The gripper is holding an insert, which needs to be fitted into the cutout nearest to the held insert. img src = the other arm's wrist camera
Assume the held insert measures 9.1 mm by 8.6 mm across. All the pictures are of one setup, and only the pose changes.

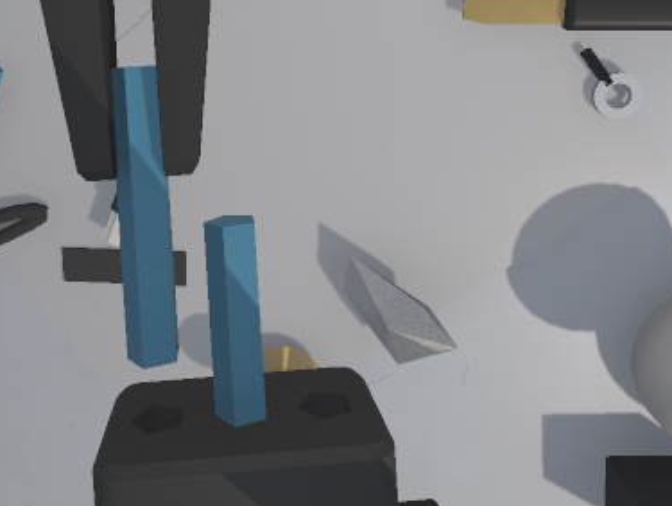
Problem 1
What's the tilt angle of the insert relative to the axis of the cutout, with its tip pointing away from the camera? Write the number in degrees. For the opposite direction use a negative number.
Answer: 0

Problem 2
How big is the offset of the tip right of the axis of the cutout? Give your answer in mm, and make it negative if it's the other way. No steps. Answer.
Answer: 0.0

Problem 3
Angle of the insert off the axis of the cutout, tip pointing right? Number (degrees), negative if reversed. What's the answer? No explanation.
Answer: 0

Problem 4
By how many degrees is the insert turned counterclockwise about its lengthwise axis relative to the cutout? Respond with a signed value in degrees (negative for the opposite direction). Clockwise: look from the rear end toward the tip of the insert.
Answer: 0

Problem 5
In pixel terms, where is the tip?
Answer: (155, 356)

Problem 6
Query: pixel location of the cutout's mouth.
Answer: (159, 418)

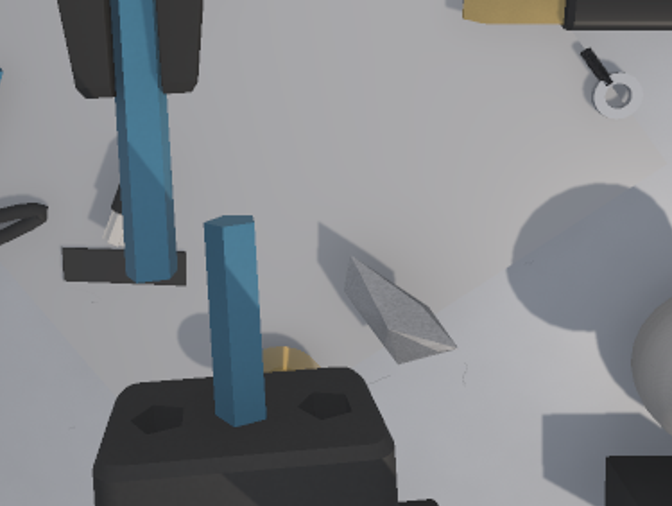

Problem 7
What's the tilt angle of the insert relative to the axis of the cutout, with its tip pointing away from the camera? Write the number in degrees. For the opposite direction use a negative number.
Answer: 0

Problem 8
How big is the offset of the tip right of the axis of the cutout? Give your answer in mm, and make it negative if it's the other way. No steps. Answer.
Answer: 0.4

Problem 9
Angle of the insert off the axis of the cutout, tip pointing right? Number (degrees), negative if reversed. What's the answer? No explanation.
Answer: 0

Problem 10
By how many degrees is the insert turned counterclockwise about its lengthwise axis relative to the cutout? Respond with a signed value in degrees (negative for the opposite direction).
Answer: -9

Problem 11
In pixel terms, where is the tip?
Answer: (152, 274)

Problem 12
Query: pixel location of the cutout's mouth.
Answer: (159, 418)

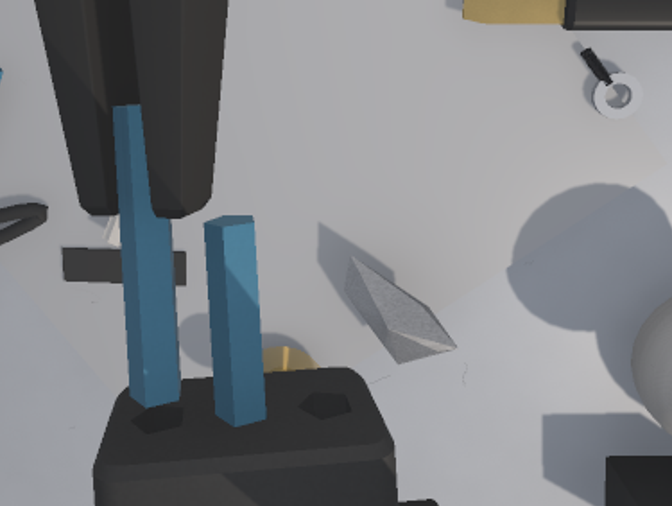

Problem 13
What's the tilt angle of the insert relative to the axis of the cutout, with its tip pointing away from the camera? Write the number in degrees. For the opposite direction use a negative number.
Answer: 0

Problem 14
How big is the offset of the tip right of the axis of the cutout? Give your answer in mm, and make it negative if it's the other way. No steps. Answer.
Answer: 0.0

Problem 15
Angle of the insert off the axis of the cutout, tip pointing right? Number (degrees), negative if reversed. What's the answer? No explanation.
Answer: 0

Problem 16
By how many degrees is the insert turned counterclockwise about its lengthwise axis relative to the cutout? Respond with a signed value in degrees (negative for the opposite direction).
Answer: 0

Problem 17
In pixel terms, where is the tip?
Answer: (157, 393)

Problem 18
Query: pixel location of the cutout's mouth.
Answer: (159, 418)

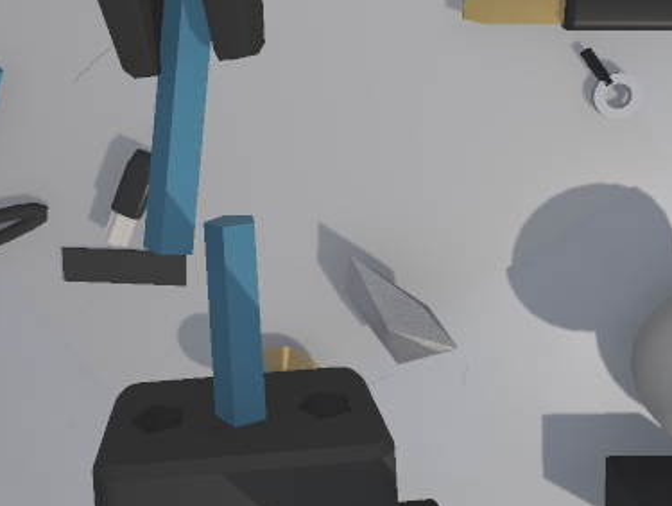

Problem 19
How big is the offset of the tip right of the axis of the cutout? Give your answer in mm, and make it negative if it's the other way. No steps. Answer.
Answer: 3.8

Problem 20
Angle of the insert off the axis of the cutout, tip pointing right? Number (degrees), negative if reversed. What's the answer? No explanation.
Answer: -8

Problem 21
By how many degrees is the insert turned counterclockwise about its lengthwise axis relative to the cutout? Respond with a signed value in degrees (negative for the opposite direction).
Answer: 2

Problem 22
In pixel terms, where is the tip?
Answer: (170, 248)

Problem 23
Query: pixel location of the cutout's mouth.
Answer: (159, 418)

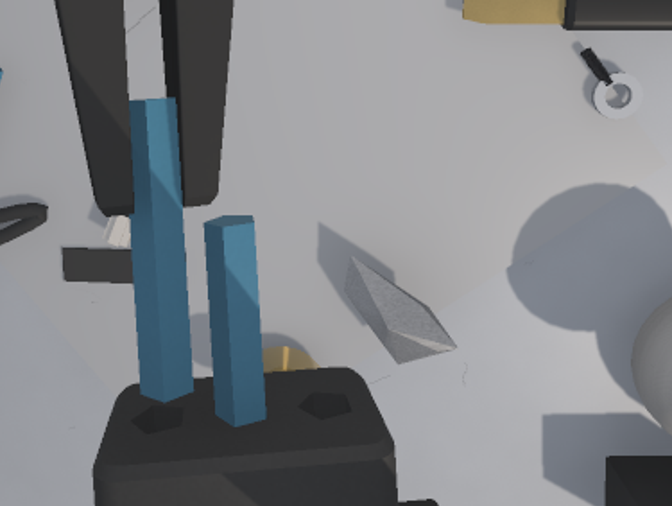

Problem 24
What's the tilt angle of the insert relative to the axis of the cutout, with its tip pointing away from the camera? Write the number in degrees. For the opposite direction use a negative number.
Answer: 0

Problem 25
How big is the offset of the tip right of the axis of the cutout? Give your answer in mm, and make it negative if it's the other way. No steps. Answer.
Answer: 1.9

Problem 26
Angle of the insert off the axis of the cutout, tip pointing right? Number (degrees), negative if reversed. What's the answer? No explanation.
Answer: 0

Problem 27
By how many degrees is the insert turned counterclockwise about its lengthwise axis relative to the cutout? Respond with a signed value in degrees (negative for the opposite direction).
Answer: 15

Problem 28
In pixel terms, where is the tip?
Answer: (168, 388)

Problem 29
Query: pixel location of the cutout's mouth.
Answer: (159, 418)

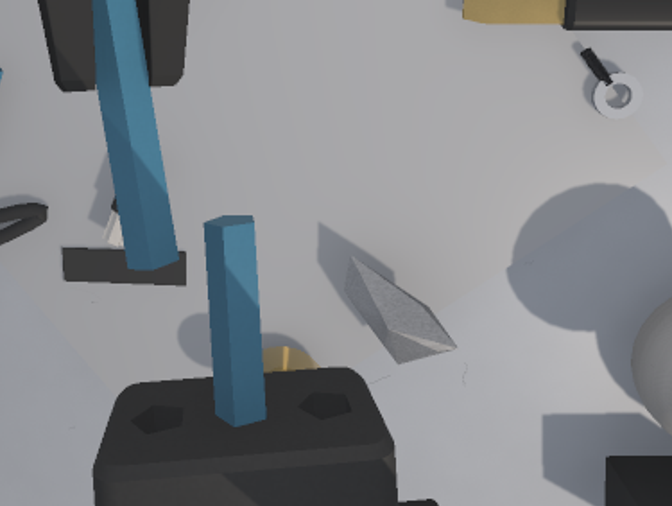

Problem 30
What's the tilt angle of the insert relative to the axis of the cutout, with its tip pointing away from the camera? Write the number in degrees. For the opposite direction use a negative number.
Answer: 0

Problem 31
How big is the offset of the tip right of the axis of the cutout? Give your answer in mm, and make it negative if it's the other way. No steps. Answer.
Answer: 0.8

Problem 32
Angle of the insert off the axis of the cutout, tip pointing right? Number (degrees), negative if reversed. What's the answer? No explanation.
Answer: 6

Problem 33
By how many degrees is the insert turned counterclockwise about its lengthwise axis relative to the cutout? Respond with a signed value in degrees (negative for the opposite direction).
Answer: 20

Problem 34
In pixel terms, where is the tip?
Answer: (154, 262)

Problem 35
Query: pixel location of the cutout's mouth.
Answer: (159, 418)

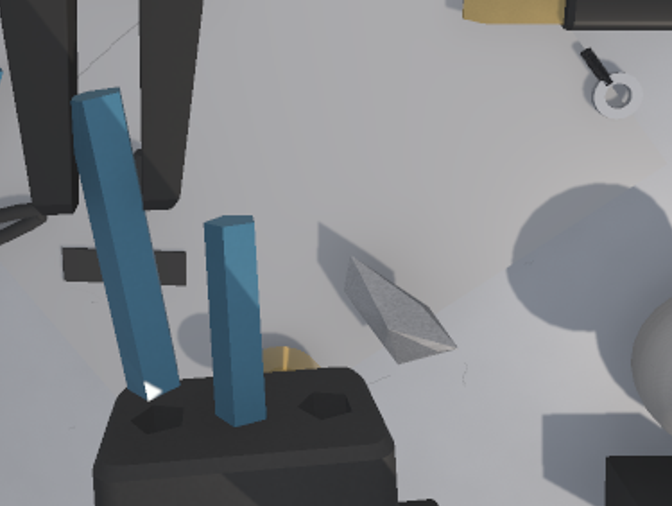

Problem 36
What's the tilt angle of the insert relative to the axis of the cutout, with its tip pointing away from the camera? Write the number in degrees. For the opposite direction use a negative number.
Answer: 9

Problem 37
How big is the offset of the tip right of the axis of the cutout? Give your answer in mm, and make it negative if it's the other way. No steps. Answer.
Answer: -0.1

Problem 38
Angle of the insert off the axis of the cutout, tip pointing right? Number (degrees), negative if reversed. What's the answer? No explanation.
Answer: 8

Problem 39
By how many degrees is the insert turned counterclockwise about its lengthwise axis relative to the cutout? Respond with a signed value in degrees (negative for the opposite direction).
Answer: 7

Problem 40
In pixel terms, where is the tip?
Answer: (156, 381)

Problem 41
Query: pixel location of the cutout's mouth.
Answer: (159, 418)

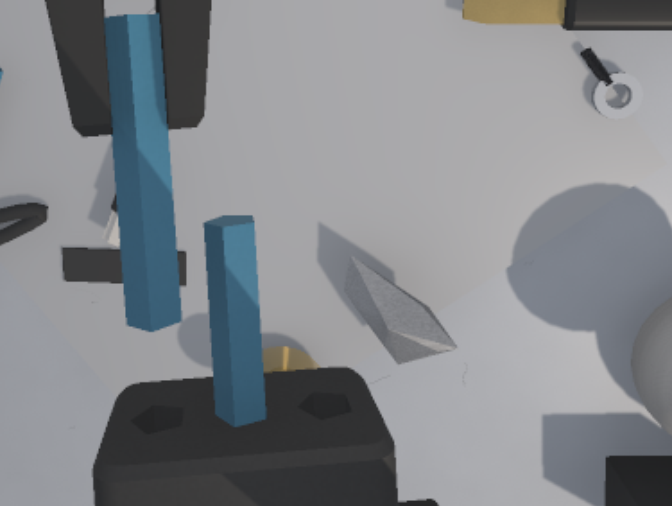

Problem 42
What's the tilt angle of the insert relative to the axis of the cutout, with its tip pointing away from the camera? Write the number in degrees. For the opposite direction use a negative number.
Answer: 3

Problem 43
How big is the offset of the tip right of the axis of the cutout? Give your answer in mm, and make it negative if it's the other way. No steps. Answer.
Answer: 0.4

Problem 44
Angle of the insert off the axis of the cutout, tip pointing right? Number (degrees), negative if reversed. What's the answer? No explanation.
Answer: 1

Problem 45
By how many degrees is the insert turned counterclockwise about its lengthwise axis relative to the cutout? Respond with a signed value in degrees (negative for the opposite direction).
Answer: 16

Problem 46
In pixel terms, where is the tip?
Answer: (155, 319)

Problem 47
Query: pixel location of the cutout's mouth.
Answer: (159, 418)
